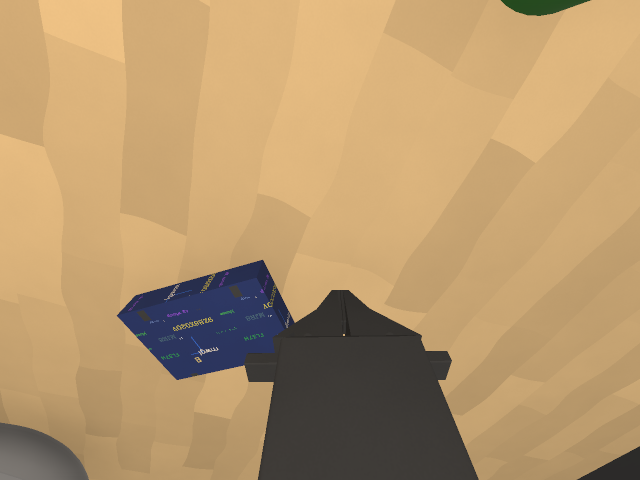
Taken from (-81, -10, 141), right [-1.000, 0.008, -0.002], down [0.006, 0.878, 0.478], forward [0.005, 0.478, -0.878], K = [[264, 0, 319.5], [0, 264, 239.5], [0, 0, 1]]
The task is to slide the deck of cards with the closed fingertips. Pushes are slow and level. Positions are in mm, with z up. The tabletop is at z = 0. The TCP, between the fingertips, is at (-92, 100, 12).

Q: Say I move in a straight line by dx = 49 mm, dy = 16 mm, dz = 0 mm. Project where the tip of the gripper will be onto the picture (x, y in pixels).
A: (264, 314)

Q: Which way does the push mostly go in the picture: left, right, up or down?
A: left

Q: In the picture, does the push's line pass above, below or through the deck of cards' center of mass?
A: Through it

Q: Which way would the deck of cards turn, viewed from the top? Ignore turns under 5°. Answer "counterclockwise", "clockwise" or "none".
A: none

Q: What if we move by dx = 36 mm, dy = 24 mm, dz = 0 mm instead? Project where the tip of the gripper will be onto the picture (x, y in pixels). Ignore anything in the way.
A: (284, 324)
